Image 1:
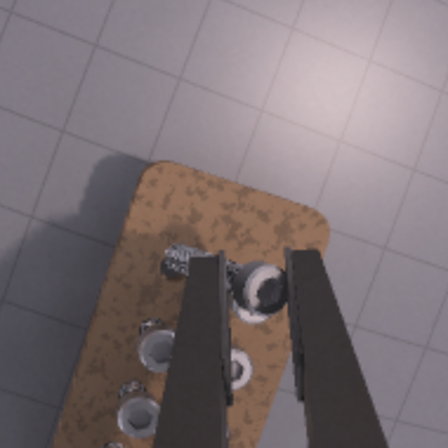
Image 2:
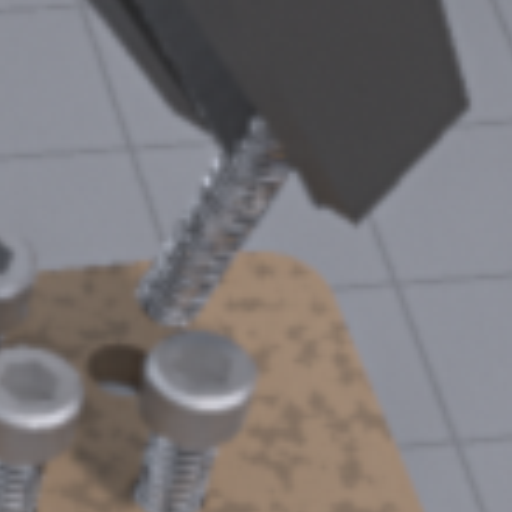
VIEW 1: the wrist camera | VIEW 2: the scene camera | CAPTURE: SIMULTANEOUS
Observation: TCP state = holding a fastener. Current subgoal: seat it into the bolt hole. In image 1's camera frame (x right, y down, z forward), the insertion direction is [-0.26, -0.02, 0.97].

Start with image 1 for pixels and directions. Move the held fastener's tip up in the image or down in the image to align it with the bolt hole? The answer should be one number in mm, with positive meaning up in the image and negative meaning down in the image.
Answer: -3

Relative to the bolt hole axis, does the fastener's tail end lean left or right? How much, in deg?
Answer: 16° right

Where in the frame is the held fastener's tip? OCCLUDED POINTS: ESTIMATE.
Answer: (177, 256)

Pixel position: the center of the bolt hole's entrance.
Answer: (175, 267)

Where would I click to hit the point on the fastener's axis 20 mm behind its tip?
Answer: (230, 277)

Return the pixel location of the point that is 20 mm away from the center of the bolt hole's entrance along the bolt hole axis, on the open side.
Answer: (192, 293)

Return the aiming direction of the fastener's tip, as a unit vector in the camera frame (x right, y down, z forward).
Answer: [-0.51, 0.00, 0.86]

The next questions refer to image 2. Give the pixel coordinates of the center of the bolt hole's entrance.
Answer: (122, 369)

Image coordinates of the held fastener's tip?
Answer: (167, 300)

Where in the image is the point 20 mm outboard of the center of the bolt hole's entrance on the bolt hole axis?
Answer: (175, 159)

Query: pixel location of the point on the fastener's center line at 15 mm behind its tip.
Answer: (243, 182)

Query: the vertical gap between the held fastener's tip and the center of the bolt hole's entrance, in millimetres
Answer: 5

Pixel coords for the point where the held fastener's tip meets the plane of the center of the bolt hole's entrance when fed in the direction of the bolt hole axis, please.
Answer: (154, 353)

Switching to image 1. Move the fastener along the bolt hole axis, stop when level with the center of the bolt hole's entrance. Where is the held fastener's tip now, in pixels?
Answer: (173, 251)

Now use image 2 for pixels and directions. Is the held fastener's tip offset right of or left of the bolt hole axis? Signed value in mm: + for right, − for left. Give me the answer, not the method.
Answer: 2

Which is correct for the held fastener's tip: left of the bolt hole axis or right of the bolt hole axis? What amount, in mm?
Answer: 2 mm right
